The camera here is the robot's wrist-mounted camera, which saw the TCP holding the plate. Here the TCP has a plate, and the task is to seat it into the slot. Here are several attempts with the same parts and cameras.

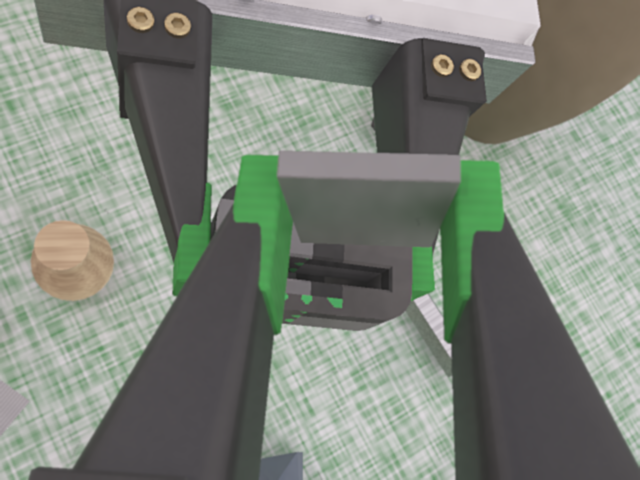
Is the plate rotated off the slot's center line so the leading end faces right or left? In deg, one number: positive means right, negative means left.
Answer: 20
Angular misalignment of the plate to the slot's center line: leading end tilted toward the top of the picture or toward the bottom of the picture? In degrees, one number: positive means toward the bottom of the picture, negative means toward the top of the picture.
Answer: -2

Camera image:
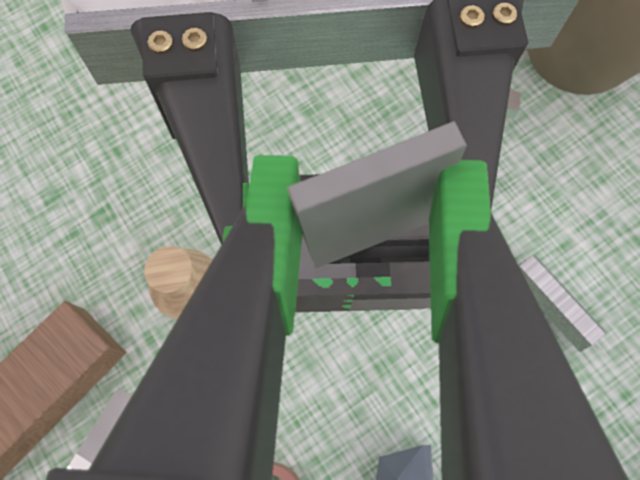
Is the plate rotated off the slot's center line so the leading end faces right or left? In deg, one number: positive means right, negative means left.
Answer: 3
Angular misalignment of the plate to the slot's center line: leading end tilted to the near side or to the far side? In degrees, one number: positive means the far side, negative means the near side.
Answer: 4

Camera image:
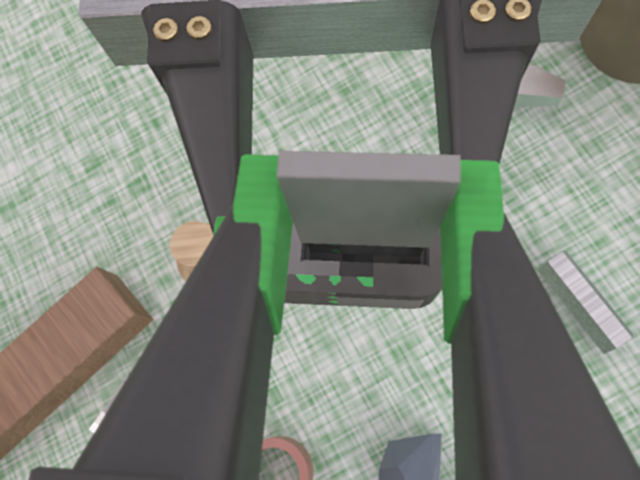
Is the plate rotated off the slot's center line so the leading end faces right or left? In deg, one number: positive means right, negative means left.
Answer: 0
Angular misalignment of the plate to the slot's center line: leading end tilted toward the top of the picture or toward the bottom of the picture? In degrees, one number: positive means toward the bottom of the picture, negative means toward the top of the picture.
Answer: 0

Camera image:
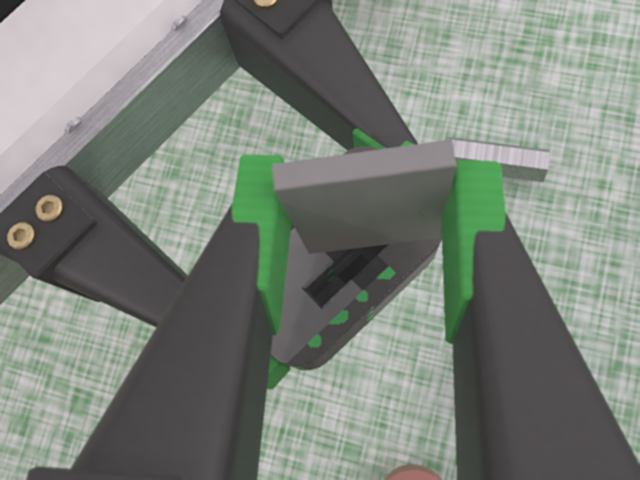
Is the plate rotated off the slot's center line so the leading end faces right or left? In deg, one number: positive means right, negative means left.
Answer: 2
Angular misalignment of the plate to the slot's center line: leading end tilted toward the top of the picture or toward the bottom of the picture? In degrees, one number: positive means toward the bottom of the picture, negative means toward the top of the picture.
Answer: 0

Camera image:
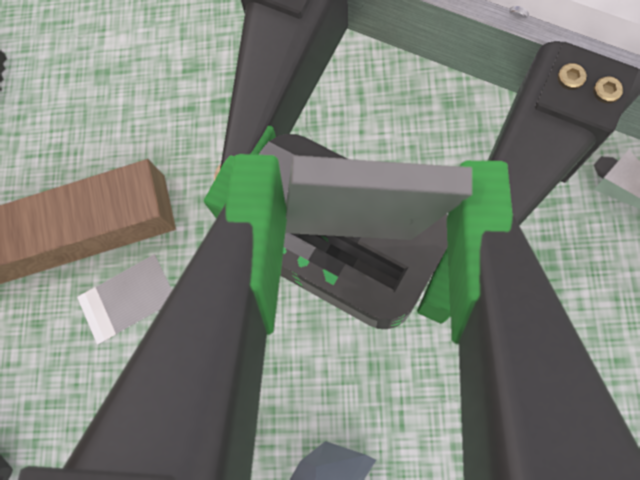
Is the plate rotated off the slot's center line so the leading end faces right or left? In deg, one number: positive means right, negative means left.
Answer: -9
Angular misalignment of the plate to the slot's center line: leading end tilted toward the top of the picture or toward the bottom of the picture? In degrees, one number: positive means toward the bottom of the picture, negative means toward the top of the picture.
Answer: -5

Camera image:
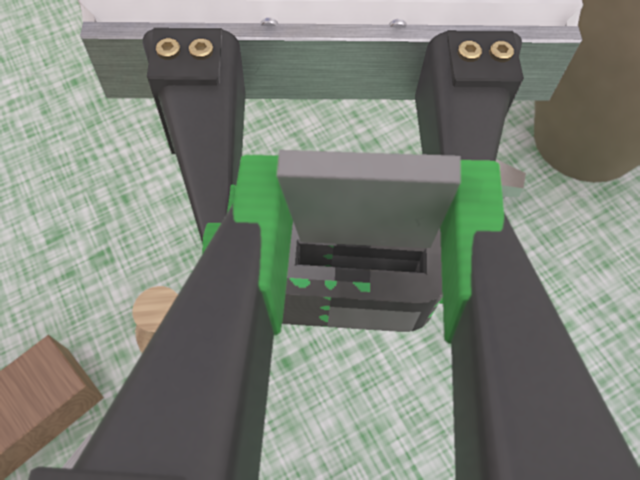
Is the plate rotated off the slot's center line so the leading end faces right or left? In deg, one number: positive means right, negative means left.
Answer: 2
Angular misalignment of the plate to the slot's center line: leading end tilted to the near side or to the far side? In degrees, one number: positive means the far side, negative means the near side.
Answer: 14

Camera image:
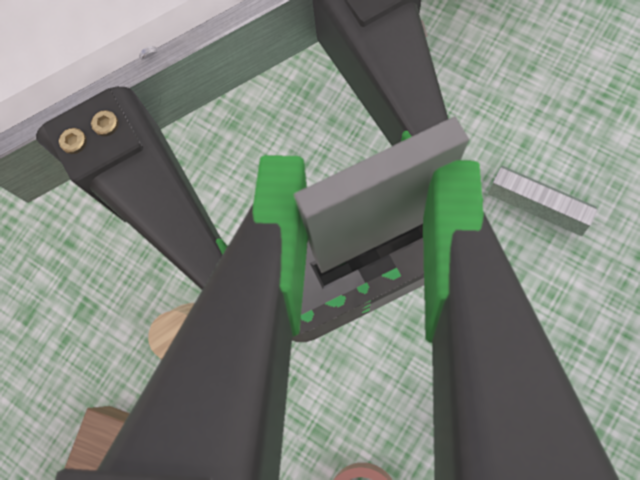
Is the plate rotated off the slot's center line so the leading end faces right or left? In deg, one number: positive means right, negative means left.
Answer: 0
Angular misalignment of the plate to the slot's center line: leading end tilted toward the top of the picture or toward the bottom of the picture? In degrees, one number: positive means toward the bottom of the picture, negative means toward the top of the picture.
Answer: 0

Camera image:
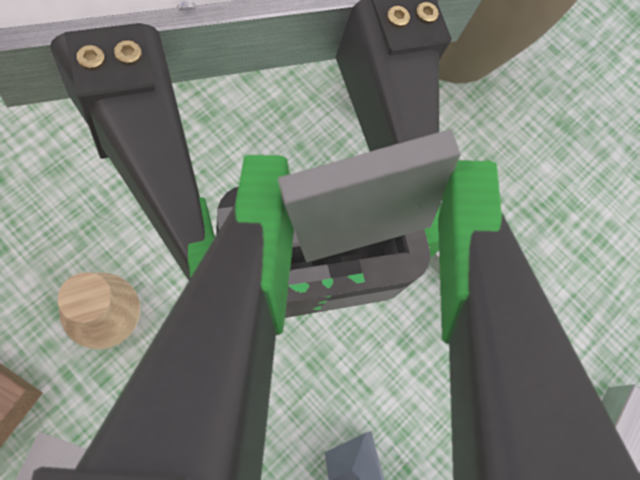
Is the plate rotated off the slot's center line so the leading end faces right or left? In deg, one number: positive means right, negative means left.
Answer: 14
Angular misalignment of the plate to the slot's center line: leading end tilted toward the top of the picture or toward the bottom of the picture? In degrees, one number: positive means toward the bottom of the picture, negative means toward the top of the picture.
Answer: -4
